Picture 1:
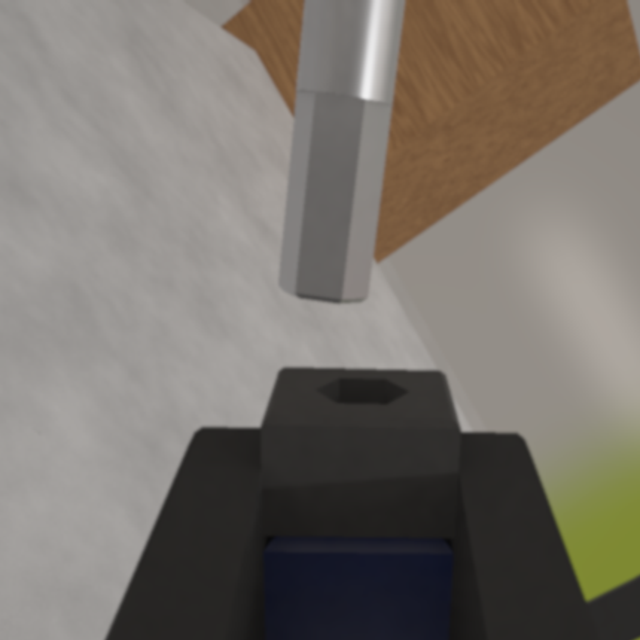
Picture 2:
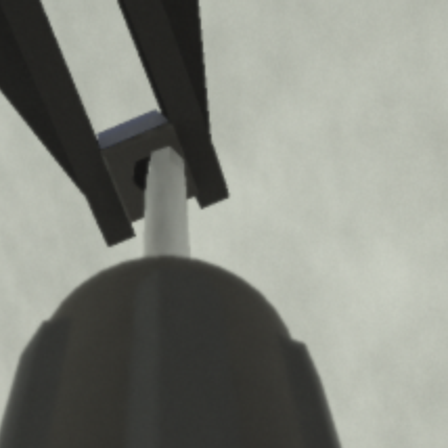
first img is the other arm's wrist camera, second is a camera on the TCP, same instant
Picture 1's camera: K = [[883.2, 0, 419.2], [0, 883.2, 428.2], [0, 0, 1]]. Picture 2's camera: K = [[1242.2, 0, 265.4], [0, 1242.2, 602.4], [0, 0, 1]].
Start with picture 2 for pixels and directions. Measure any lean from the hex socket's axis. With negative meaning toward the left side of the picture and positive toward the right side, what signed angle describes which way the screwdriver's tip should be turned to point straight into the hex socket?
-3.9°
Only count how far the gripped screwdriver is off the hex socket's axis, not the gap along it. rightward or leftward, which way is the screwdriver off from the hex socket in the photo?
rightward
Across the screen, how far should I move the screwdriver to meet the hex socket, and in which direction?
2 mm to the left
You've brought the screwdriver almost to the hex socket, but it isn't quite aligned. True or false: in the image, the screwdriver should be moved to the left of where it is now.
True
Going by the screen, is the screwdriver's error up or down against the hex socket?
The error is up on the screen.
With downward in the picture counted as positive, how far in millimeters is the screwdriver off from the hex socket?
-2 mm
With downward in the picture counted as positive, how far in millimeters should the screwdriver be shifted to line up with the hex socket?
+2 mm
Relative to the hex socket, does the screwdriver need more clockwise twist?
No.
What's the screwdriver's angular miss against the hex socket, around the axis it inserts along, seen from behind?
4.0 degrees clockwise
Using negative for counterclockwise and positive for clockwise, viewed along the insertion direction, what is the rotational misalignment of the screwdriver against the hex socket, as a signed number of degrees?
+4.0°
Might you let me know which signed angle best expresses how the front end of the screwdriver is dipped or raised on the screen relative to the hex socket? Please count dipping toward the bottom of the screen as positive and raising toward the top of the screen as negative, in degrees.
-6.4°
